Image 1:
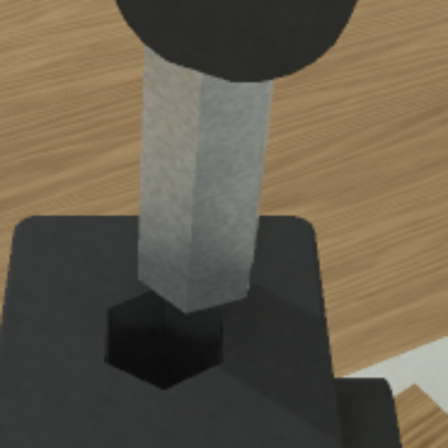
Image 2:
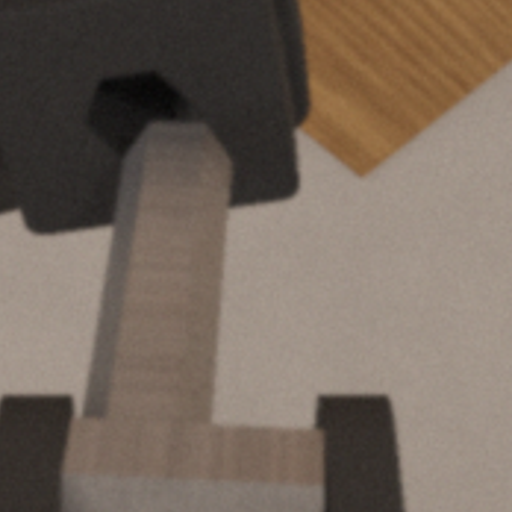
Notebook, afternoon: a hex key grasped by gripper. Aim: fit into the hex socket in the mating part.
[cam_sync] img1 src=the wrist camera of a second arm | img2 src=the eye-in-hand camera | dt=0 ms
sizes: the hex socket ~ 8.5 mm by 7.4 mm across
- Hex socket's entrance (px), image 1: (164, 335)
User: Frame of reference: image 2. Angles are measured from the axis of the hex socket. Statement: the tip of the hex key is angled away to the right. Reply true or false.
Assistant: true
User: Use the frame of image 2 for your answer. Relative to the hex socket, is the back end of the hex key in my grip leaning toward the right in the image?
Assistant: No
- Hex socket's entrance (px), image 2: (138, 114)
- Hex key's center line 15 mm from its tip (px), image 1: (209, 96)
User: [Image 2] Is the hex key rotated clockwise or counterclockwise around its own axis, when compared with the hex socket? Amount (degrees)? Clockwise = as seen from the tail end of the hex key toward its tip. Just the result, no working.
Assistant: Clockwise, 10.8°
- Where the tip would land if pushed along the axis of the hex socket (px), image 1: (195, 301)
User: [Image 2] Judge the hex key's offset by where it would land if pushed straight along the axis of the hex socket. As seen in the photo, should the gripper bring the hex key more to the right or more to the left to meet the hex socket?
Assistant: It should bring it more to the left.
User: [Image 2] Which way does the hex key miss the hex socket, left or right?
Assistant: right
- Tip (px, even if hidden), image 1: (196, 268)
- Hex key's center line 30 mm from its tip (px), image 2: (138, 486)
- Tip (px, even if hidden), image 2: (178, 155)
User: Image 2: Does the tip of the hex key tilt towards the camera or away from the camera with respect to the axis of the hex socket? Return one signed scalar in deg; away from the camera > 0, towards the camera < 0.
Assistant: -2.5
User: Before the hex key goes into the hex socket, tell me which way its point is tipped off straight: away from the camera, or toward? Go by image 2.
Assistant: Toward
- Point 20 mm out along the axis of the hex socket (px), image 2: (126, 296)
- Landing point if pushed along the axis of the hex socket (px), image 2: (179, 130)
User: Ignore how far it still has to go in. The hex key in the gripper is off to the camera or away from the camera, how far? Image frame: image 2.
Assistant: Away from the camera, 1.4 mm.
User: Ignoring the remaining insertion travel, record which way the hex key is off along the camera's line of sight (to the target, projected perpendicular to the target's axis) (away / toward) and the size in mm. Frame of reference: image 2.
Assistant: Away, 1.4 mm
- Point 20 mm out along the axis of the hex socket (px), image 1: (165, 88)
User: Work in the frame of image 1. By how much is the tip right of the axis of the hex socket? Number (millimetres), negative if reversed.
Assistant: 2.0
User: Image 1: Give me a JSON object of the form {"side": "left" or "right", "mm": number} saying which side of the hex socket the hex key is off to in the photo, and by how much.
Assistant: {"side": "right", "mm": 2.0}
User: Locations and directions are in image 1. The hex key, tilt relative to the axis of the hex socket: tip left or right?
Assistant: Left
